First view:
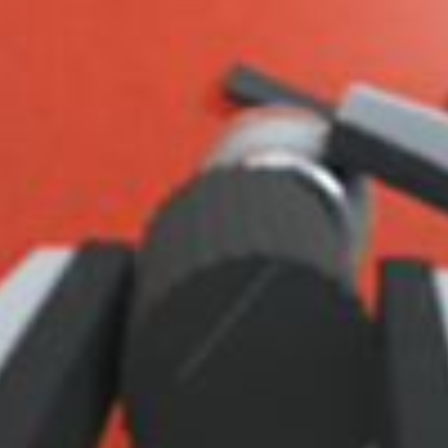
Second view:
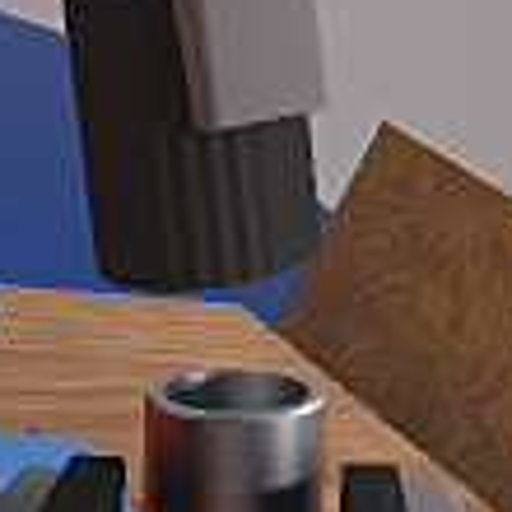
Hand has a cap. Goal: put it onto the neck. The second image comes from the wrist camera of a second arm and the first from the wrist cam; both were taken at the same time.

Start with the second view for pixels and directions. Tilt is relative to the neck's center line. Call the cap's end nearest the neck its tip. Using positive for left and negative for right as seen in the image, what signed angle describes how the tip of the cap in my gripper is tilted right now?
-8°
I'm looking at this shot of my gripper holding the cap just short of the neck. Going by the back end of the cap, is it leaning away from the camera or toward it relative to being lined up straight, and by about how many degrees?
Toward the camera, 7°
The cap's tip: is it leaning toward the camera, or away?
away
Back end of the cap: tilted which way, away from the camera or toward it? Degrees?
Toward the camera, 7°
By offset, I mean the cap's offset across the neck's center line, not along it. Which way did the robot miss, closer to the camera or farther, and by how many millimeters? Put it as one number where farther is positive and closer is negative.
+5 mm
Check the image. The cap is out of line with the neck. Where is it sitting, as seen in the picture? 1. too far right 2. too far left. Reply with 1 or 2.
2
